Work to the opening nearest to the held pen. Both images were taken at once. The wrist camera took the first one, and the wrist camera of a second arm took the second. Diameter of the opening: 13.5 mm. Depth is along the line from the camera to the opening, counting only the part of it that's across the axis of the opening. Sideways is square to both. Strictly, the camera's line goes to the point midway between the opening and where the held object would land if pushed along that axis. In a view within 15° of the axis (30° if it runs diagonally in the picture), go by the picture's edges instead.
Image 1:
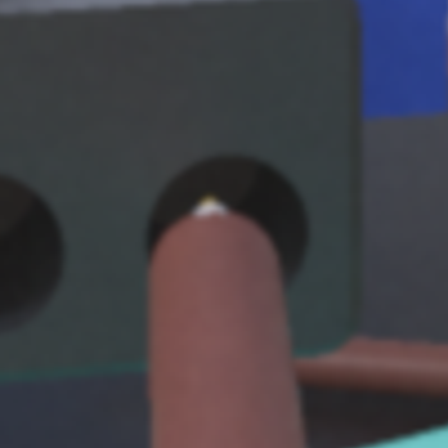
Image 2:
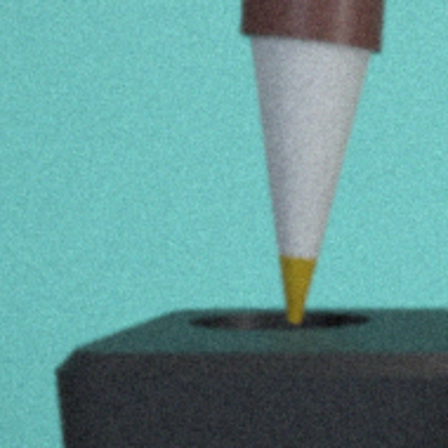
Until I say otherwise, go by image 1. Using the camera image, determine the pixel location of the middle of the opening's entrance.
(227, 237)
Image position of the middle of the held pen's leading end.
(209, 206)
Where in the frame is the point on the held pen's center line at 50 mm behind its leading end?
(226, 420)
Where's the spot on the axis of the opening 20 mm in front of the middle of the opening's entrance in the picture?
(265, 313)
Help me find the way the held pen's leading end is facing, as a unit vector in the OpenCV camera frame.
[-0.01, -0.51, 0.86]
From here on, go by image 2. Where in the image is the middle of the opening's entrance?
(281, 320)
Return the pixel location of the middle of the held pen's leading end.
(294, 321)
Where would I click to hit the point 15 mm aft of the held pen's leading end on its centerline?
(307, 103)
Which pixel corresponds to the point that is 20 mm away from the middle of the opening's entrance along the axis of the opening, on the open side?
(265, 31)
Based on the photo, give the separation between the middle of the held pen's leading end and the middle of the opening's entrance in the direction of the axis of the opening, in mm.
0.2 mm
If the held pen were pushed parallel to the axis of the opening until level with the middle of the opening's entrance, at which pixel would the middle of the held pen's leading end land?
(294, 324)
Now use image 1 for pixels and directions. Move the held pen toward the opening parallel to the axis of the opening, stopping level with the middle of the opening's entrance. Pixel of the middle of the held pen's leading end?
(209, 205)
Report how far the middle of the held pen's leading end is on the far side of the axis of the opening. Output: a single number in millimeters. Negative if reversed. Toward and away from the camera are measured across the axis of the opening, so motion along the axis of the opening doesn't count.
-3.1
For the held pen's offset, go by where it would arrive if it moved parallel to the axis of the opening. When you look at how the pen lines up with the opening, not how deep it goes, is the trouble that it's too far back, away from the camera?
No
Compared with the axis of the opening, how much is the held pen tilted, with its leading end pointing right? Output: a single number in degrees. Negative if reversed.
6
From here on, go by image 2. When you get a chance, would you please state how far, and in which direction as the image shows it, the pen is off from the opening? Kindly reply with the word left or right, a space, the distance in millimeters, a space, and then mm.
right 0.9 mm
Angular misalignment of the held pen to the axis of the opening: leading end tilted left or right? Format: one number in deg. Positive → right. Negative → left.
-6
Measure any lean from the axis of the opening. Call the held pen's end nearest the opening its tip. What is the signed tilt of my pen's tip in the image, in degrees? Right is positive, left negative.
-6°
